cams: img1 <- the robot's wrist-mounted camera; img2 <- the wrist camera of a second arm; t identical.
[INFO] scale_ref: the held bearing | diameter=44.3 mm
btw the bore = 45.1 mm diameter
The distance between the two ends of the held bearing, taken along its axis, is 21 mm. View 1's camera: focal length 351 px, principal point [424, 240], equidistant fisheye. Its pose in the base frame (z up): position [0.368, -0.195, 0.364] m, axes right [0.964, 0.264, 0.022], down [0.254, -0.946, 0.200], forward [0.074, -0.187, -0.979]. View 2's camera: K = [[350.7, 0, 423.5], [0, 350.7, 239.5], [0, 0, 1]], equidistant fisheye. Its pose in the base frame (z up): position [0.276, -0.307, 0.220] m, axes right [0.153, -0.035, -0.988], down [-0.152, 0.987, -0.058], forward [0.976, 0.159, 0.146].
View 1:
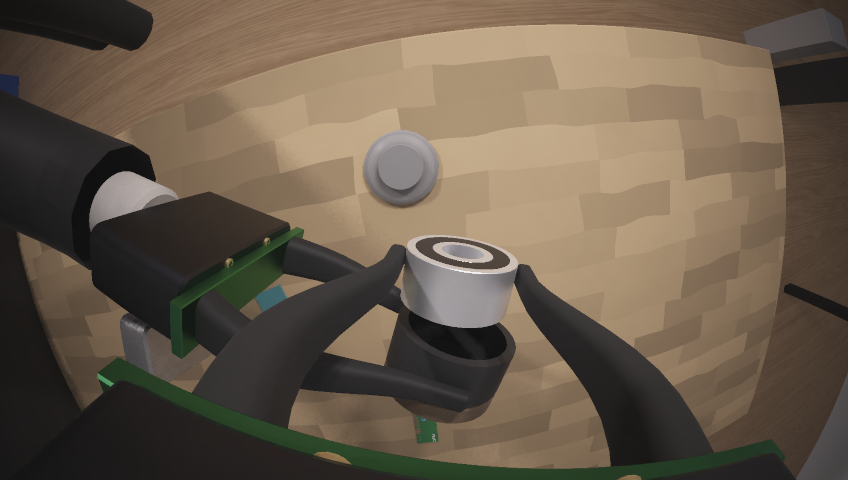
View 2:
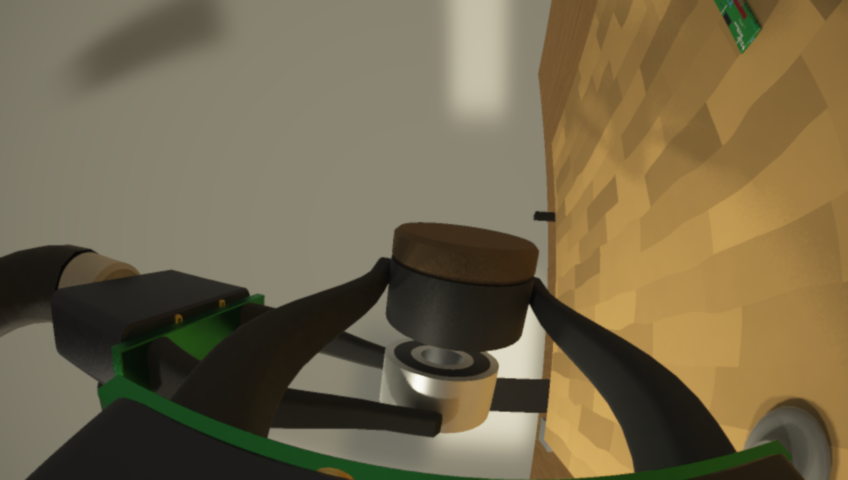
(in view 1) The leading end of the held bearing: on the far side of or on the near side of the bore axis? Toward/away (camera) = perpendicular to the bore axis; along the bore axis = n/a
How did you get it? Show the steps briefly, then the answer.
View 1: leading end at [454, 300], bore at [458, 328]
View 2: leading end at [442, 356], bore at [454, 319]
Let g be the gap along the axis, d the offset away from view 1's camera, and s the offset to the right in view 1
s ≈ -5.8 mm
In view 1 it looks 10.3 mm out along the axis: 0.88 g + 0.47 d + 0.01 s = 10.3
In view 2 it looks -2.2 mm across the axis (right is positive): 0.97 d - 0.23 s = -2.2
Solving: g = 13.7 mm, d = -3.6 mm
So: near side
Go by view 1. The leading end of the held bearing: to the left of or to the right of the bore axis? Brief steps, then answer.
Leading end at [454, 300], bore at [458, 328]
Gap along the axis ≈ 13.7 mm
Pushed straight in, it lands at [444, 327]
Its miss has a component of 13.4 px left
Scale that way ≈ 2.31 px/mm
Offset = 13.4 / 2.31 = 5.8 mm
So: left
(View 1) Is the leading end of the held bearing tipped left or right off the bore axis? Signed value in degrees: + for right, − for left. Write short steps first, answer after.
Leading end at [454, 300]
20 mm back along its center line: [462, 254]
If it were straight, that would be at [468, 256]
The difference has a component of 6.4 px left
At about 2.54 px/mm, that's 6.4 / 2.54 = 2.5 mm
Its rear end leans asin(2.5 / 20) = 7° that way, so its leading end points right
So: 7
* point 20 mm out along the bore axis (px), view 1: [473, 288]
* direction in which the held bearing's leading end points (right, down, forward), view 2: [0.14, -0.99, -0.04]
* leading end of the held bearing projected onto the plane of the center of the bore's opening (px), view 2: [447, 324]
